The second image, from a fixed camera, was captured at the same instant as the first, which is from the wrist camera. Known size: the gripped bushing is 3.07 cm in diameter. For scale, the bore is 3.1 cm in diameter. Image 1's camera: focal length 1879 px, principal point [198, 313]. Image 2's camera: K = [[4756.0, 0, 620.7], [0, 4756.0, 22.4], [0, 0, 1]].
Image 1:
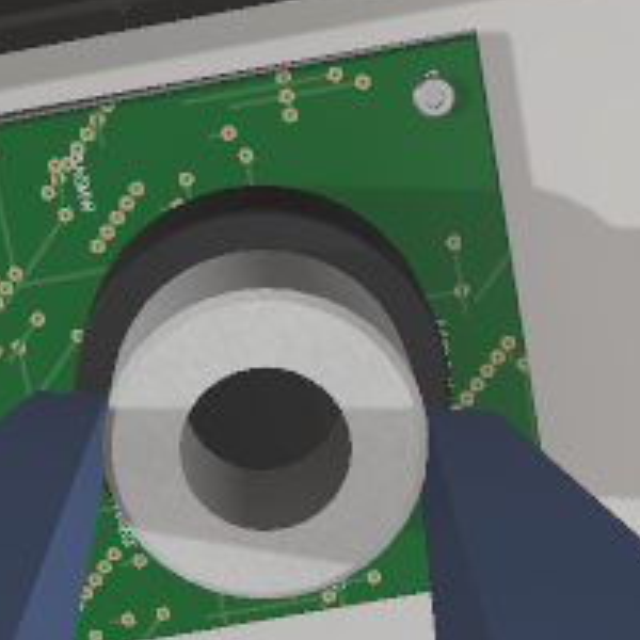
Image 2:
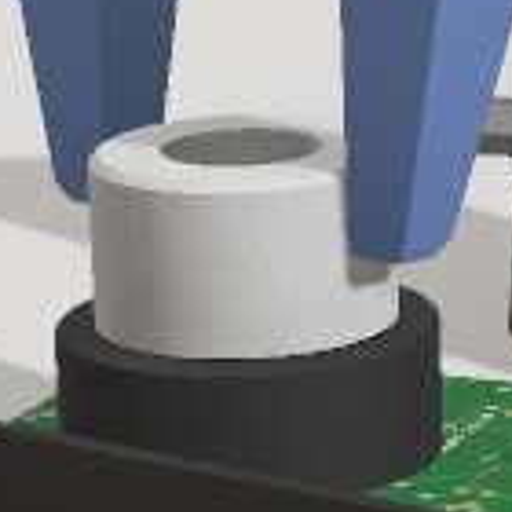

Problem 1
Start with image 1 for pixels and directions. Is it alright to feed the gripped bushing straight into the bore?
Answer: Yes. It's lined up and straight, so push it straight in.
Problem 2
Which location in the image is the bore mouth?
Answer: [261, 395]
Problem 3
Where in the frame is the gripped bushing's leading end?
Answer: [262, 395]
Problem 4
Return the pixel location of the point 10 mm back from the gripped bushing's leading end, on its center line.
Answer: [263, 425]
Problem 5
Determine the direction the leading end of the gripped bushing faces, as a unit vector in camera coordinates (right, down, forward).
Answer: [0.01, -0.25, 0.97]
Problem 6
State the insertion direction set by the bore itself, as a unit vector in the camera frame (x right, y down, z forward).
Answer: [0.02, -0.25, 0.97]
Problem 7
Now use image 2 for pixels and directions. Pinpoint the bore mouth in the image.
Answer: [247, 318]
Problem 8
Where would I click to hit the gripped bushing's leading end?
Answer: [247, 316]
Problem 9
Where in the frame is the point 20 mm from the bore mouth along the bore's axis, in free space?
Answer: [240, 125]
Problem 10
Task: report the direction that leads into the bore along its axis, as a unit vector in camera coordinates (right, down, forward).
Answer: [0.02, 0.98, 0.21]
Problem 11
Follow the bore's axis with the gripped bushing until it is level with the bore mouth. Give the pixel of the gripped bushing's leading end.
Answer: [247, 318]
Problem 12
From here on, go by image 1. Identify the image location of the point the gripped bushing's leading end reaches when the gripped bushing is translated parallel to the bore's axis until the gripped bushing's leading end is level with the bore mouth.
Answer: [262, 395]
